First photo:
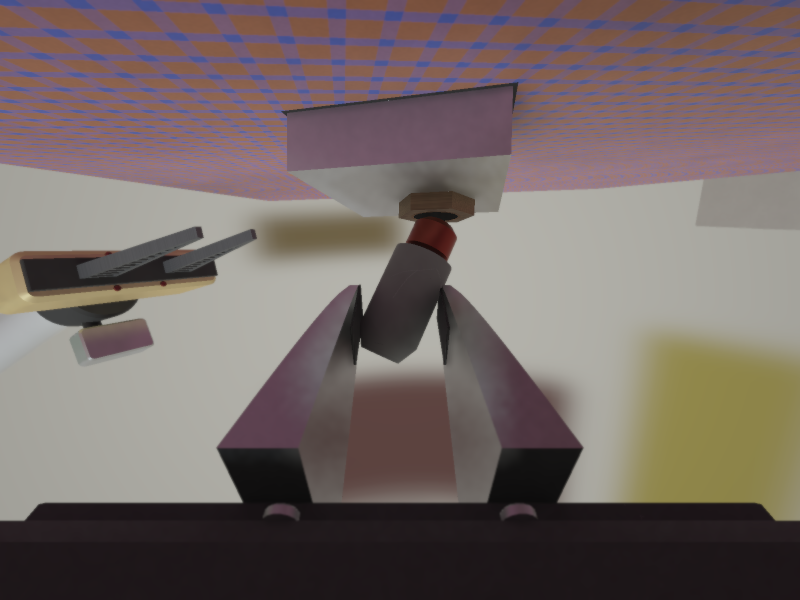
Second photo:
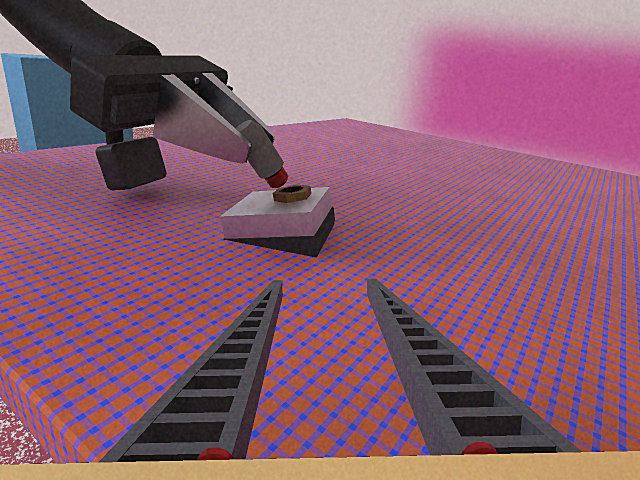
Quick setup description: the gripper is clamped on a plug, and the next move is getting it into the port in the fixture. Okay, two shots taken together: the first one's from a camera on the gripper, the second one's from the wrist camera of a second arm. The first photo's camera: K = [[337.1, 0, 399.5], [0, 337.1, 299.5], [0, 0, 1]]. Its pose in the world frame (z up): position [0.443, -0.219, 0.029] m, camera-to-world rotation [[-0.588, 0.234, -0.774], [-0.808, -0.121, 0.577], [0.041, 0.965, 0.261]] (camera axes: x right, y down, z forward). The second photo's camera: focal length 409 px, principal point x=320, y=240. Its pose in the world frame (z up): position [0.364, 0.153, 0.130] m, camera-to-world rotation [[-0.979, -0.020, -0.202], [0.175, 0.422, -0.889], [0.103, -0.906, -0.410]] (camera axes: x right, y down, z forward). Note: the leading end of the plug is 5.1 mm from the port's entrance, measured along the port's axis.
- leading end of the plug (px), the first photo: x=438, y=225
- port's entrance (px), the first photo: x=435, y=216
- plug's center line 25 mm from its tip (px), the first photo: x=411, y=285
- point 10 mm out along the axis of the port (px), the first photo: x=435, y=241
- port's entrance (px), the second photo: x=291, y=189
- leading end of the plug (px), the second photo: x=280, y=183
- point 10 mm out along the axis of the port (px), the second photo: x=289, y=176
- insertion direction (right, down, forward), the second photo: [0.12, 0.92, 0.36]
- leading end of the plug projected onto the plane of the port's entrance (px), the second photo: x=281, y=189
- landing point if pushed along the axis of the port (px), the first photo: x=438, y=211

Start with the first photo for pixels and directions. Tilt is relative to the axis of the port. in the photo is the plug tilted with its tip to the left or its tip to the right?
right

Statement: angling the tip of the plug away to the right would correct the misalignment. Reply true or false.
false

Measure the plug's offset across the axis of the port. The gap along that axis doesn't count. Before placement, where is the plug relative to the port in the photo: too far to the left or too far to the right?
It's too far to the right.

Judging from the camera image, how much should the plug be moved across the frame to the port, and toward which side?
1 mm toward the left

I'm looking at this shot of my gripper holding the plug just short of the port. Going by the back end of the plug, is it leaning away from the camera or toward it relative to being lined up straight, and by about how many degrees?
Toward the camera, 15°

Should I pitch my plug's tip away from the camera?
No.

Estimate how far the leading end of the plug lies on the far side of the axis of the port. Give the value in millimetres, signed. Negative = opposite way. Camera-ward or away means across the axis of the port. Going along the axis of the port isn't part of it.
-9

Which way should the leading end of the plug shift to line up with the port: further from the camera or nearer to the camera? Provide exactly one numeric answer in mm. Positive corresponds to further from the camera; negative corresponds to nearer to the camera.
9

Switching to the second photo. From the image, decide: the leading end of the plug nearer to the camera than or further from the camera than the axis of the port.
further

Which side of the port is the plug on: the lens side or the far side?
the far side
